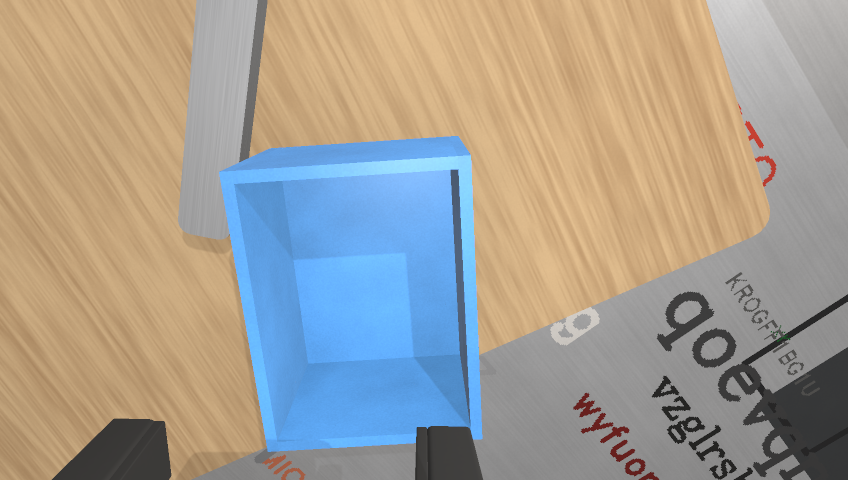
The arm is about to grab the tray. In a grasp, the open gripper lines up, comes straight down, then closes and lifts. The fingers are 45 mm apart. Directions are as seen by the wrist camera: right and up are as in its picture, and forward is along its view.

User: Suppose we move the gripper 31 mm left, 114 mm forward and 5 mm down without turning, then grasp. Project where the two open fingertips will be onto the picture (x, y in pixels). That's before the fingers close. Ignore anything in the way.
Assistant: (227, 348) and (342, 351)

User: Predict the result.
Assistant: It's held firmly, and lifts cleanly.
